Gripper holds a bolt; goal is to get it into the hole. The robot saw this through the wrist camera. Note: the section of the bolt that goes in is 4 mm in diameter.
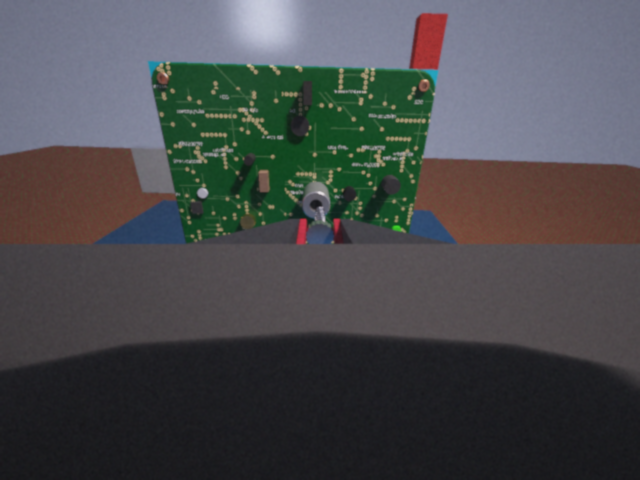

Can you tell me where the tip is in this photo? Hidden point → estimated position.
(319, 211)
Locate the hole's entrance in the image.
(316, 205)
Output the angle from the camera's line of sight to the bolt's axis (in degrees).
21 degrees
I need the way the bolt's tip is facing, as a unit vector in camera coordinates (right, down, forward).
[0.00, -0.46, 0.89]
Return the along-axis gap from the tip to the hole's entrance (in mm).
2 mm
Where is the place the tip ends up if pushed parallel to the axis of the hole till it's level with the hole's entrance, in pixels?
(319, 209)
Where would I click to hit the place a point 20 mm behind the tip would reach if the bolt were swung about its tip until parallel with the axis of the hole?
(321, 232)
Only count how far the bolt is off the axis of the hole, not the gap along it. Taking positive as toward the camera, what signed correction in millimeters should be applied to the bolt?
+2 mm
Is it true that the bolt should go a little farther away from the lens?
No
